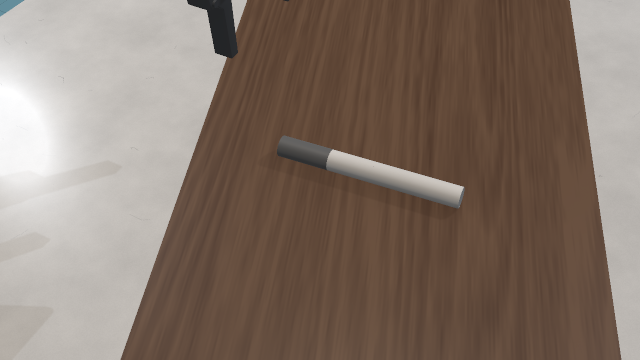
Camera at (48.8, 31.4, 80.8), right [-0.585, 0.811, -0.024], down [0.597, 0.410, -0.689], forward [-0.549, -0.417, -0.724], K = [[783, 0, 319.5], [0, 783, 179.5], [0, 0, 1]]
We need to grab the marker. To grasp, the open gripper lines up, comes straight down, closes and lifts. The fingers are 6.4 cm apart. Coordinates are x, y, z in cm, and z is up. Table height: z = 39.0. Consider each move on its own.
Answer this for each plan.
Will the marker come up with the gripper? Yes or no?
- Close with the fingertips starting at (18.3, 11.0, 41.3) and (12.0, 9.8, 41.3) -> No
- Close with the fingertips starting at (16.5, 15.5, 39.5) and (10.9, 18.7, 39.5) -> No
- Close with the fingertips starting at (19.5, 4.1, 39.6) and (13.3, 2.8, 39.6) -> Yes
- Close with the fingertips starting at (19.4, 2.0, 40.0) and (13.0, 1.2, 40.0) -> No
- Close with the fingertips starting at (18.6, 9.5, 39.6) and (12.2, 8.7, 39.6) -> Yes
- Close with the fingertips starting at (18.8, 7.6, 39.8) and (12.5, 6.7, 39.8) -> Yes
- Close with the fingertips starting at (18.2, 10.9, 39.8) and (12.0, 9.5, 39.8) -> Yes
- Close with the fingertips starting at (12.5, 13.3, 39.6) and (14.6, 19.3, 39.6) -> No
